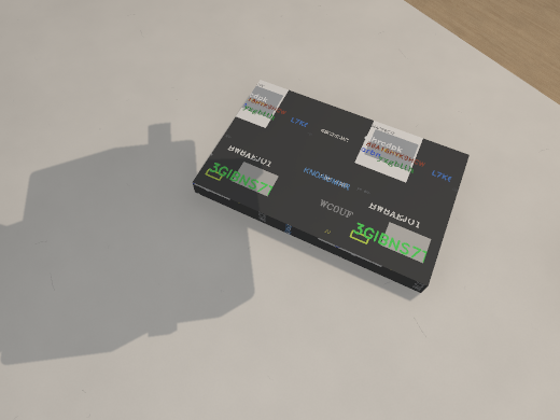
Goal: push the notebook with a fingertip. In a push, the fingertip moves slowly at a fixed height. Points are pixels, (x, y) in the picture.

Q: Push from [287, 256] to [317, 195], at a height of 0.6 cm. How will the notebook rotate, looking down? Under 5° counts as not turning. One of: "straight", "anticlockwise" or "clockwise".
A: straight
